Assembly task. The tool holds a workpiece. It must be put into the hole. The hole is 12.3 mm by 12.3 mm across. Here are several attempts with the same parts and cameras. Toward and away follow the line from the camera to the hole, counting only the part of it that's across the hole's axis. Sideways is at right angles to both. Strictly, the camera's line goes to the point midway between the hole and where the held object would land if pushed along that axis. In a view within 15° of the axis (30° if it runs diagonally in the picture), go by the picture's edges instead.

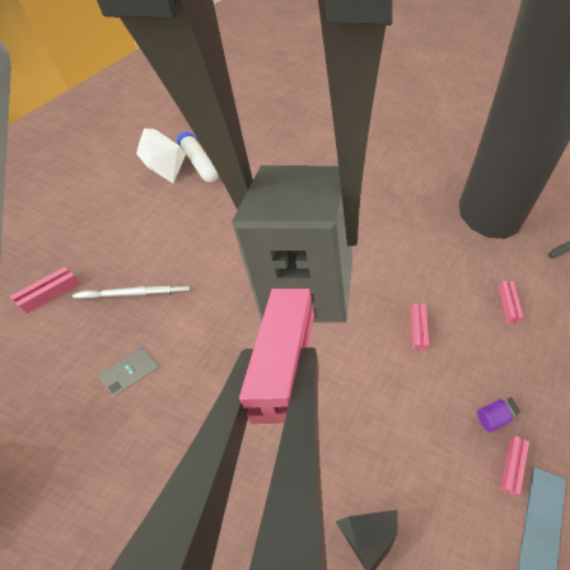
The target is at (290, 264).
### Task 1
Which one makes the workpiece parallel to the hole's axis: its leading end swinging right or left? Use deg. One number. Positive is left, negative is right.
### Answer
0
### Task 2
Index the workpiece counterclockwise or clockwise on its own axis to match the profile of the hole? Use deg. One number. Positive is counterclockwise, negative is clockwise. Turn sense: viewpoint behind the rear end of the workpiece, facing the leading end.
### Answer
0
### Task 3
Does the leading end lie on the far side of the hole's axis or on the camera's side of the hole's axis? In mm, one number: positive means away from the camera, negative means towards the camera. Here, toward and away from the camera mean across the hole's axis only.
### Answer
2
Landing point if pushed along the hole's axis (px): (301, 271)

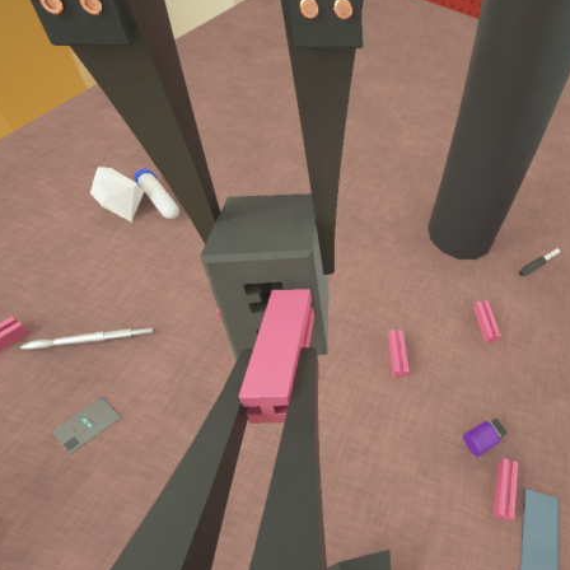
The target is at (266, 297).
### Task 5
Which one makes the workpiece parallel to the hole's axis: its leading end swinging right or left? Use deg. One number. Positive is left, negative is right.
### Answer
4
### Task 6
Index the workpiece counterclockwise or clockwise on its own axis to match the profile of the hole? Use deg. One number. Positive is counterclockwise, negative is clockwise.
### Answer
0
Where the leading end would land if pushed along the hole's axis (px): (294, 296)

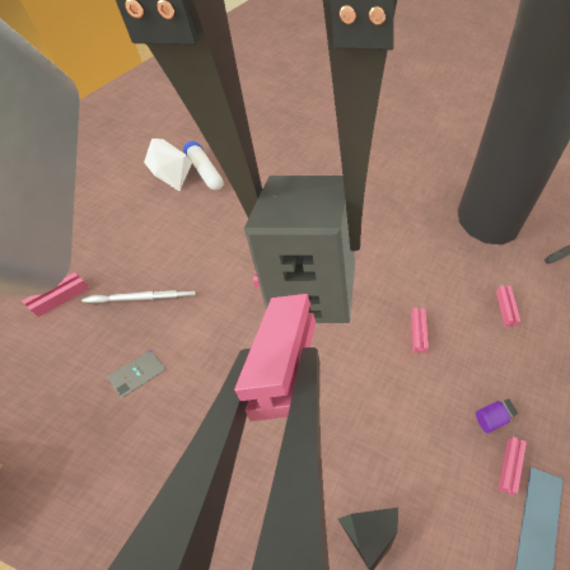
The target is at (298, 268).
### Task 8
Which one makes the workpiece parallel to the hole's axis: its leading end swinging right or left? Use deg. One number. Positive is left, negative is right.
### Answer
2
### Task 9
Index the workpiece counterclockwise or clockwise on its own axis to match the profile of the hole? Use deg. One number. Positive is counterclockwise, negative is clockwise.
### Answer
-7
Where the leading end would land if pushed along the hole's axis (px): (304, 268)

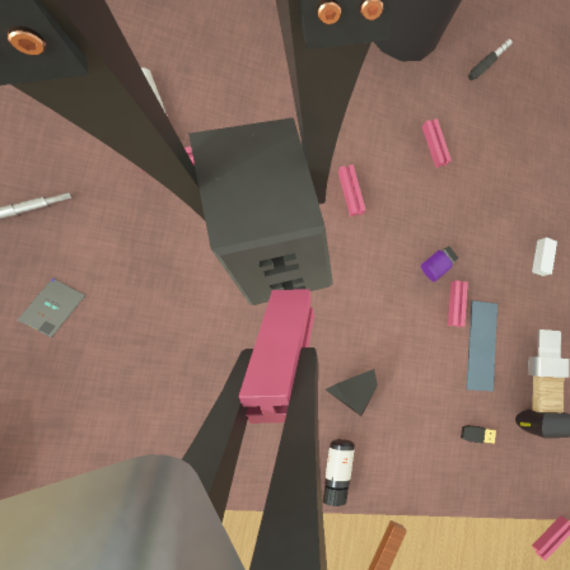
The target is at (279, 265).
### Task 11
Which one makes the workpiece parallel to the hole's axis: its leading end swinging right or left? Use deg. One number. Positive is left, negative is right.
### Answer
18
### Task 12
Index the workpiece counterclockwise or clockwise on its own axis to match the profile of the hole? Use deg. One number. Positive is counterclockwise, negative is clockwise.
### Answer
0
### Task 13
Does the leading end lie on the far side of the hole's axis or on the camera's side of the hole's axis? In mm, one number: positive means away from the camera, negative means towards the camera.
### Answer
1
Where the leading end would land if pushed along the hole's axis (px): (284, 265)

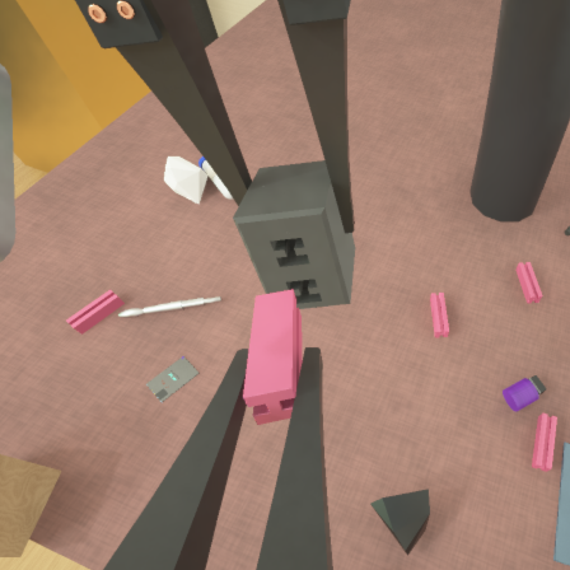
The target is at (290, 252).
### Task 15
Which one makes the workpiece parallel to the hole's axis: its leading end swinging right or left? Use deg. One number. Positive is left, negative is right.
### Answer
-8
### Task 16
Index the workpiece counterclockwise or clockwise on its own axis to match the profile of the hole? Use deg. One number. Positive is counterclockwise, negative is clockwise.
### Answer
2
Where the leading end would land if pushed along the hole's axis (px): (294, 253)

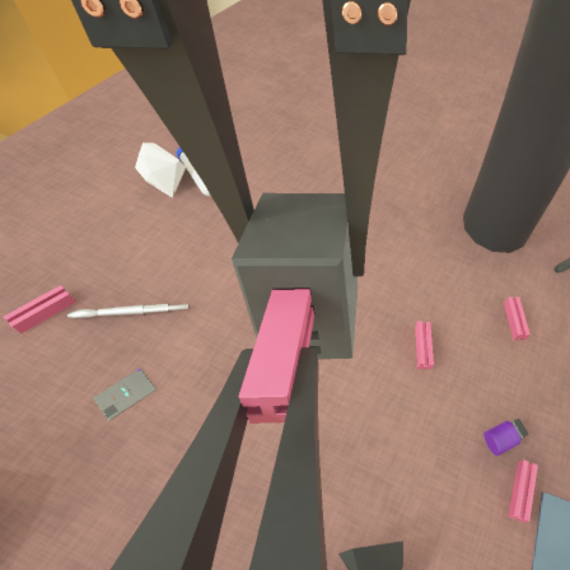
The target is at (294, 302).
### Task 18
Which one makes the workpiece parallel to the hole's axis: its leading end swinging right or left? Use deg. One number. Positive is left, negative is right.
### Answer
0
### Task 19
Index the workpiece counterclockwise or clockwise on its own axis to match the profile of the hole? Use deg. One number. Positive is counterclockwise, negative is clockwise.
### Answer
0
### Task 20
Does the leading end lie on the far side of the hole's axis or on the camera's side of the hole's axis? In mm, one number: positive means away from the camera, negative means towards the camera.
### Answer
0
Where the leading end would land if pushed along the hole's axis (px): (294, 301)

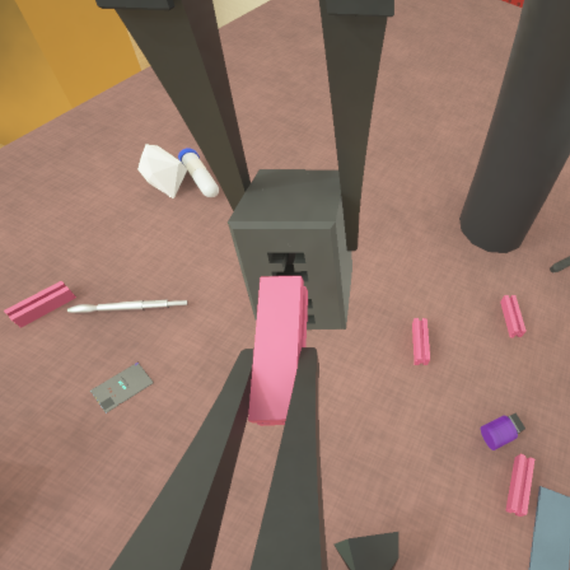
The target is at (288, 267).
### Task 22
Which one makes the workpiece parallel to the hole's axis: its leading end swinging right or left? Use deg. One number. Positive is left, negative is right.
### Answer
-12
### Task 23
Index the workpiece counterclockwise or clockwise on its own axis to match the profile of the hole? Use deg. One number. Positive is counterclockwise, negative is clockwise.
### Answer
0
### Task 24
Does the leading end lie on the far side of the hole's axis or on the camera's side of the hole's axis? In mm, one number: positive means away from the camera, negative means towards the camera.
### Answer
-4
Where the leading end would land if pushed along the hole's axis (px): (292, 259)

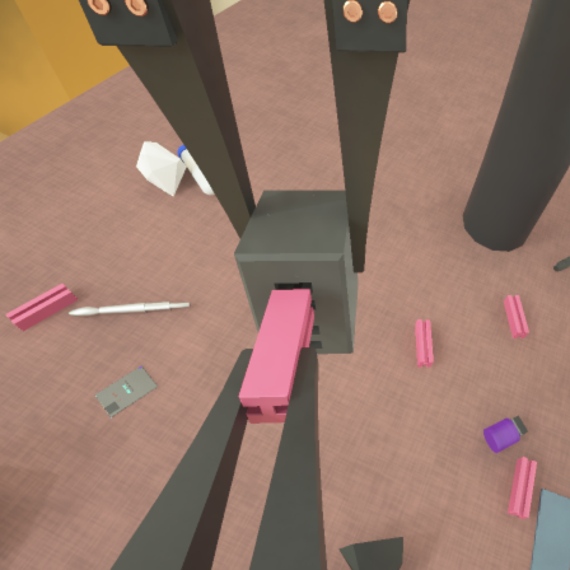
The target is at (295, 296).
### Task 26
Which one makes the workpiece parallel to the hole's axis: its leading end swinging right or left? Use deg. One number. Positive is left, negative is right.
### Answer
0
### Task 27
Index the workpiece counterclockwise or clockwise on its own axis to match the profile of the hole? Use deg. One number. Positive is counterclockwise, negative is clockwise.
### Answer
0
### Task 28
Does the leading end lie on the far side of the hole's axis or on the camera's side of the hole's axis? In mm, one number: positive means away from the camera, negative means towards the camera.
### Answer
0
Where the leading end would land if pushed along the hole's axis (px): (295, 296)
